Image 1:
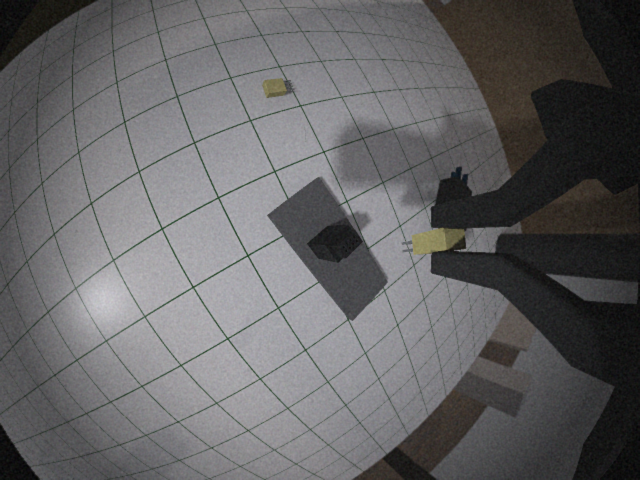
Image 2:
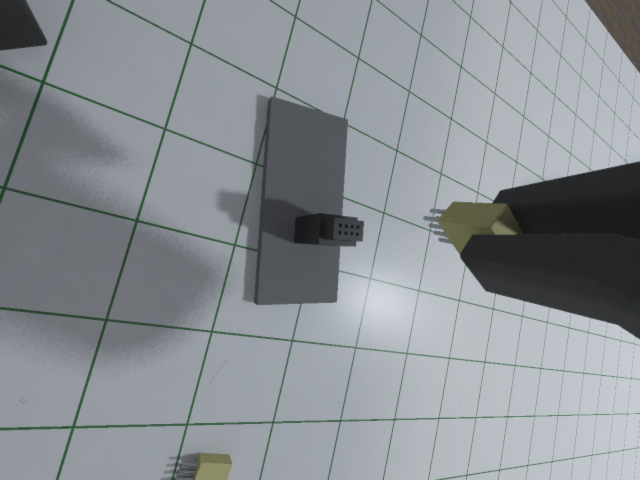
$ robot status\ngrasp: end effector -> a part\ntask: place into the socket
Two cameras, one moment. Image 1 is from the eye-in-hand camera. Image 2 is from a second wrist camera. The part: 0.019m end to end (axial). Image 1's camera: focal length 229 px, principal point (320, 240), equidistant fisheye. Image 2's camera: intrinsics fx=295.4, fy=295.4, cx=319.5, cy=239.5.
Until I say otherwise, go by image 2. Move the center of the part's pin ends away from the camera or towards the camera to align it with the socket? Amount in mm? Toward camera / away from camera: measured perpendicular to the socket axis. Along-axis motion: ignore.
0.1 mm away

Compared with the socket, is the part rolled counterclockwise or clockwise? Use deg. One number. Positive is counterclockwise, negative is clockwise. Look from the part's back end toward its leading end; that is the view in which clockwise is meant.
-39.0

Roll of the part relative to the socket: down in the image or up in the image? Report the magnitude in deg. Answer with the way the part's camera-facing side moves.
39.0° up

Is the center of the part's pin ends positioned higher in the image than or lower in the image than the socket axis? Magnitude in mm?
0.0 mm

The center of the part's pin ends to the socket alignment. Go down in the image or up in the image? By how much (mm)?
0.0 mm

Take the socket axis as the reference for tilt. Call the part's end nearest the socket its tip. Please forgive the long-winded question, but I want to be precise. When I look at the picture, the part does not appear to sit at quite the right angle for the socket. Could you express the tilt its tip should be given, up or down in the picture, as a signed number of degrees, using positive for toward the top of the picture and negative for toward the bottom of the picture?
-8.6°

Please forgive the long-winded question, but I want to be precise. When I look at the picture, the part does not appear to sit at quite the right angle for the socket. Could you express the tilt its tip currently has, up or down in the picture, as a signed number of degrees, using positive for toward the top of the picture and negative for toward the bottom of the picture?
+8.6°

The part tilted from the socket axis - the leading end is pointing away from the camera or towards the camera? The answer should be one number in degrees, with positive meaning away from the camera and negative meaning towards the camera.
4.8

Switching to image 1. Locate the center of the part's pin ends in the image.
(410, 247)

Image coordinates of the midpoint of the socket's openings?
(350, 243)

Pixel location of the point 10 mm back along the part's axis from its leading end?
(432, 243)

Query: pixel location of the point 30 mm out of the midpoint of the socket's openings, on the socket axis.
(393, 246)

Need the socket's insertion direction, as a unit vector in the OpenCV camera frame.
[-0.42, -0.02, 0.91]

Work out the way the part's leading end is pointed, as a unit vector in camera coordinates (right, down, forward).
[-0.37, 0.15, 0.92]

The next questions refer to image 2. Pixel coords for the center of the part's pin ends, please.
(435, 225)

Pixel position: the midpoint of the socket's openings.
(349, 229)

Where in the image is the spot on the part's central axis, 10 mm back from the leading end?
(469, 230)

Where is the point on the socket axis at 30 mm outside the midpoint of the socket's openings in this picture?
(408, 226)

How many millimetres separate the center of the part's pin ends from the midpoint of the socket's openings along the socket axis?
39.1 mm

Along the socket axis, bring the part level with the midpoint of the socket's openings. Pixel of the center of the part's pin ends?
(348, 229)

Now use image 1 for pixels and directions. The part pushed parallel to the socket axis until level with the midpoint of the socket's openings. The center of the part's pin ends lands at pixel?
(350, 243)

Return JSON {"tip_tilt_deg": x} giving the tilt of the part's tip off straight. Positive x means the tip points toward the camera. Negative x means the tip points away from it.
{"tip_tilt_deg": -3.5}

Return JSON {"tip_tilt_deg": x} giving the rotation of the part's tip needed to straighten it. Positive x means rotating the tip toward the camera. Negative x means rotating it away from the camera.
{"tip_tilt_deg": 3.5}
